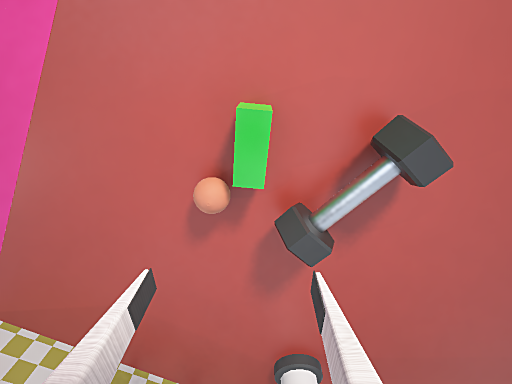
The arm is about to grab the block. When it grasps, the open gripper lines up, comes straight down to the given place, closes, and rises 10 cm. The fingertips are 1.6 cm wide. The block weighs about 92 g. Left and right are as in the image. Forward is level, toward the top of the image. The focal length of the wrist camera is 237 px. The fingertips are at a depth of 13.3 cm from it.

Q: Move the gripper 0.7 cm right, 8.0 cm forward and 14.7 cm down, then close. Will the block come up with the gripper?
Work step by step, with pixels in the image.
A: Open fingertips: (207, 101) and (299, 101)
Their height above the table: 1.5 cm
Way in: clear.
The fingers overlap it by 2.8 cm from their tips.
Width at the pads: 3.1 cm
Once gripped, the pads press on it head-on.
Weight: about 92 g
Center of mass: (251, 145), 3.7 cm horizontally from the middle of where it's gripped
The pads can hold that.
Answer: Yes.

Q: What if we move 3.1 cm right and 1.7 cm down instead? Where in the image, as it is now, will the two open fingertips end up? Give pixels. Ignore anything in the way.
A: (213, 258) and (356, 260)

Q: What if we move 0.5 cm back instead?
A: (156, 284) and (310, 287)

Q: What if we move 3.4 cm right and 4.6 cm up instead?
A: (193, 369) and (423, 375)

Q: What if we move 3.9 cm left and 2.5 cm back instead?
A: (99, 306) and (242, 309)

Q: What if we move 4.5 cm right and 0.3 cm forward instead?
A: (233, 276) and (394, 278)

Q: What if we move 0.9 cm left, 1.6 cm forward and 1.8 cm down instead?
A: (146, 235) and (293, 237)

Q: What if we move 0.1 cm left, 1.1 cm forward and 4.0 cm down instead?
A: (173, 222) and (301, 224)

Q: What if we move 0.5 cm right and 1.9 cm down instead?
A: (173, 256) and (313, 258)
